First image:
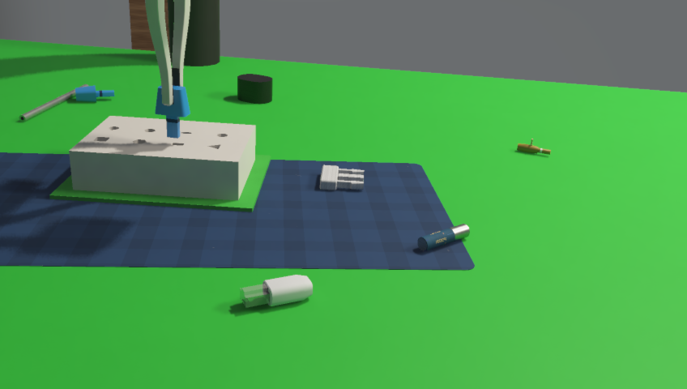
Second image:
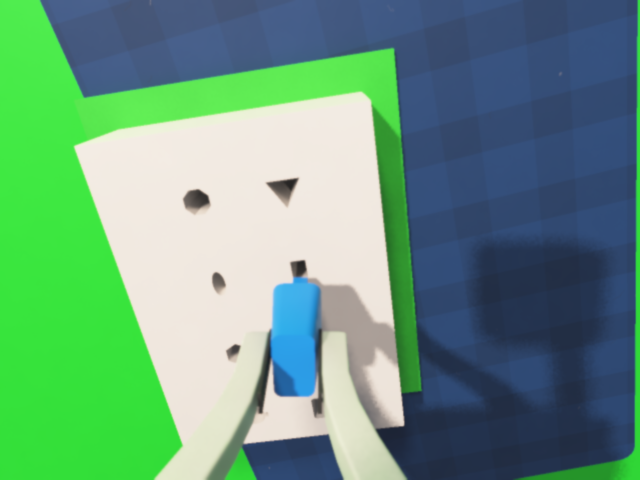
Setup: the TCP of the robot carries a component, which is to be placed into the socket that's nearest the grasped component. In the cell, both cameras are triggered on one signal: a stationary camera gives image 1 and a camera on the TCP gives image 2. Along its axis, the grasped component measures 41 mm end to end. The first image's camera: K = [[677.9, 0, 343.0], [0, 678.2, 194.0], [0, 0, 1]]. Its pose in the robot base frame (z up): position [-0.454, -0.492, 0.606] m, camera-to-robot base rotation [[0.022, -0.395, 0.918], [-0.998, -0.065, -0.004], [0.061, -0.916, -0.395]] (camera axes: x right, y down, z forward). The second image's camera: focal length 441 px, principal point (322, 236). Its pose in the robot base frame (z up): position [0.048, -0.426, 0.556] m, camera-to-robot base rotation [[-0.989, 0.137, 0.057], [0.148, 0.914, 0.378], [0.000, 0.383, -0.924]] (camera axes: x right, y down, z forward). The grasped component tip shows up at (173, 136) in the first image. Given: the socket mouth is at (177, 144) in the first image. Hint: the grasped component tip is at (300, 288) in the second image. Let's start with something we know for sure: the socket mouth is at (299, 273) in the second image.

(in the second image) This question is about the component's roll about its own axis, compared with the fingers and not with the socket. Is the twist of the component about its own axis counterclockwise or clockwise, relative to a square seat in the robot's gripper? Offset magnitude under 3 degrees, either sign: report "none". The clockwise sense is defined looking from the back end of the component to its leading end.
none

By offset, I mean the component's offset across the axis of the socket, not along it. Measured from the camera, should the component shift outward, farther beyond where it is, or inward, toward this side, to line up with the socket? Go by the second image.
Inward

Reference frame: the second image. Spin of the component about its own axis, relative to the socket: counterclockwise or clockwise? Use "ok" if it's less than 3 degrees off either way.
Clockwise

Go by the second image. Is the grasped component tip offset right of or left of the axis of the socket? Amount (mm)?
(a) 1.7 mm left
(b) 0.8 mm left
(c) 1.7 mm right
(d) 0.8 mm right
d

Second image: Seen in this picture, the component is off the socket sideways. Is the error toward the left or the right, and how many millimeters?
Toward the right, 0.8 mm

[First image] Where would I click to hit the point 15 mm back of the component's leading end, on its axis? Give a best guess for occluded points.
(172, 119)

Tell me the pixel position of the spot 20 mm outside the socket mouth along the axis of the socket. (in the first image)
(176, 120)

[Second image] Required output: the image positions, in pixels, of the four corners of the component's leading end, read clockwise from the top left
(293, 277), (307, 277), (308, 300), (294, 300)

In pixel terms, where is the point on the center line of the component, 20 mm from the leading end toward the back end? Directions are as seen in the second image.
(297, 321)

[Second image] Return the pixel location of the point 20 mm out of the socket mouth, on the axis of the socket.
(296, 302)

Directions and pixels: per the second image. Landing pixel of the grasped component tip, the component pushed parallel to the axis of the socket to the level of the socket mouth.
(301, 280)

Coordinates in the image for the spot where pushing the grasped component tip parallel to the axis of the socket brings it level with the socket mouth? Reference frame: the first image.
(173, 143)

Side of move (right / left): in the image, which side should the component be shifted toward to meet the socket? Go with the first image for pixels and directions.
Right

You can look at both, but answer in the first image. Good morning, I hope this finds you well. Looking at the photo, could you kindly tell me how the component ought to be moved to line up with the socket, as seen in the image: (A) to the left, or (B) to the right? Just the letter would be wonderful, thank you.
B
